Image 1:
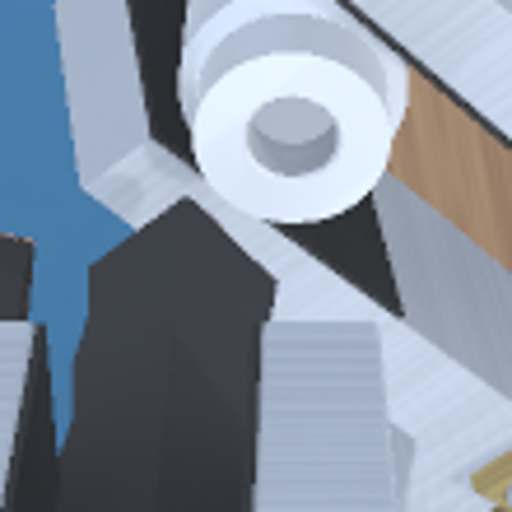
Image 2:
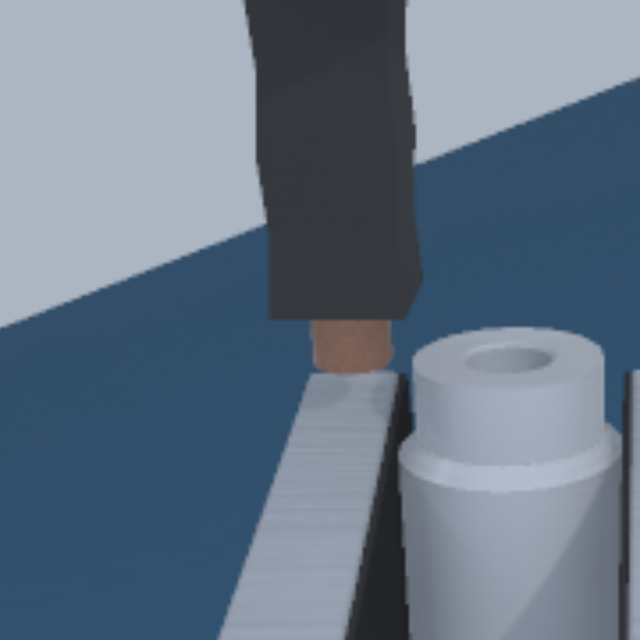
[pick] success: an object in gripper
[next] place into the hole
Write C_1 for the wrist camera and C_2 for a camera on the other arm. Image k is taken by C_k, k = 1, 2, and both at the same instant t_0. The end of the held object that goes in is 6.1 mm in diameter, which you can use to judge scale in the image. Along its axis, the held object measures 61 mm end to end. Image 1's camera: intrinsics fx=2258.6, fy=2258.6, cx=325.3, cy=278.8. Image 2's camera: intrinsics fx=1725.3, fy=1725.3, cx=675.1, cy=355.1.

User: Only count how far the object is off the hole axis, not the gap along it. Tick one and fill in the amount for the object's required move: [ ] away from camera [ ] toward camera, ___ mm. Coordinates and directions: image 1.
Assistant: Toward camera, 9.4 mm
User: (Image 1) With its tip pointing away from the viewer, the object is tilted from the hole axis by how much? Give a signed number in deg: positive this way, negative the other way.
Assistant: 0
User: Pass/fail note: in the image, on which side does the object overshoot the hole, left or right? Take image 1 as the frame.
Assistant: Left
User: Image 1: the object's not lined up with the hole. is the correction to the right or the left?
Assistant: to the right
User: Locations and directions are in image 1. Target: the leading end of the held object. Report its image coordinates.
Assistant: (187, 237)
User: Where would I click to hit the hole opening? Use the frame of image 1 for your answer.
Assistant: (291, 139)
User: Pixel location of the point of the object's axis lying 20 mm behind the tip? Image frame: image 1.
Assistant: (171, 391)
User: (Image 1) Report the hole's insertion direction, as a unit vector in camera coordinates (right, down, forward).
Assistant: [0.00, -0.57, 0.82]
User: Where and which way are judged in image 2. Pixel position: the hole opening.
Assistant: (508, 357)
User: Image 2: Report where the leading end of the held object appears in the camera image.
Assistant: (353, 362)
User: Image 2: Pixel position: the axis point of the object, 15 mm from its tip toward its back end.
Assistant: (340, 175)
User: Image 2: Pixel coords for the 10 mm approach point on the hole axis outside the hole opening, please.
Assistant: (503, 235)
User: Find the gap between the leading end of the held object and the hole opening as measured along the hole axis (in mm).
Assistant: 0.2 mm
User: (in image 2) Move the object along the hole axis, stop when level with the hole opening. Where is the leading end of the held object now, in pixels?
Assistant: (353, 364)
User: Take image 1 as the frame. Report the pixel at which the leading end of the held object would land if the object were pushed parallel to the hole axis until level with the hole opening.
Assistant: (187, 236)
